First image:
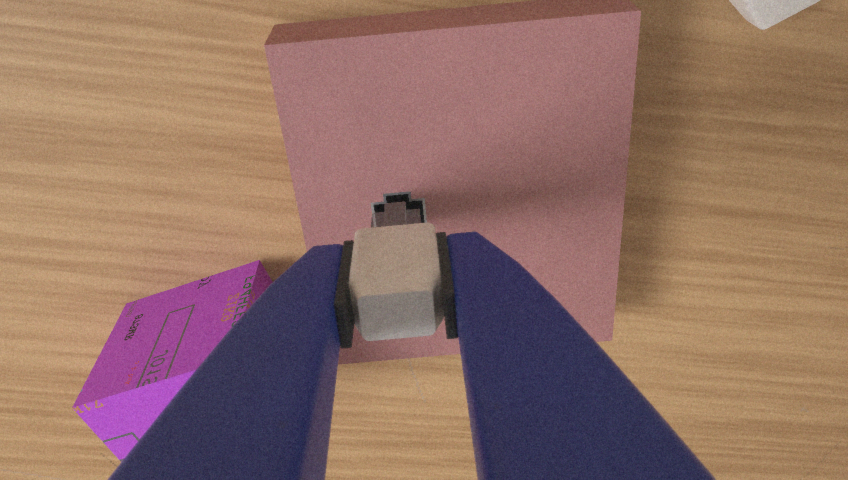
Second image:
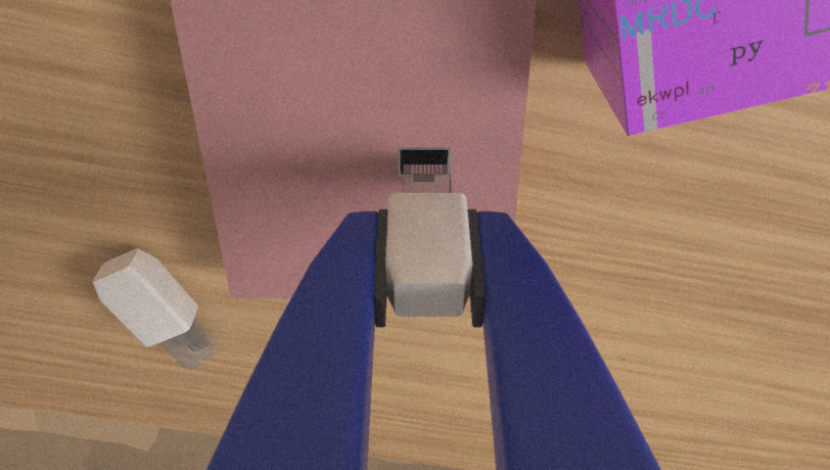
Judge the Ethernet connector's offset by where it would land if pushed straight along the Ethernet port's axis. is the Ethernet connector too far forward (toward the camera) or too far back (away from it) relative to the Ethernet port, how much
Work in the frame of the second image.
too far back, 0.8 mm
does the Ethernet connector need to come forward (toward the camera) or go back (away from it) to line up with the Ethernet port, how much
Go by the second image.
forward, 0.8 mm
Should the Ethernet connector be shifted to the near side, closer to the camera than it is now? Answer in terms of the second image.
Yes
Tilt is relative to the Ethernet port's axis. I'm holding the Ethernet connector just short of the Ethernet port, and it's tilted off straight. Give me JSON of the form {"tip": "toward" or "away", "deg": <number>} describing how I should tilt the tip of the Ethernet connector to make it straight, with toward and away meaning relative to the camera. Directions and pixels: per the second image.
{"tip": "away", "deg": 7.0}
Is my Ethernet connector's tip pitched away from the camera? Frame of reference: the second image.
No.
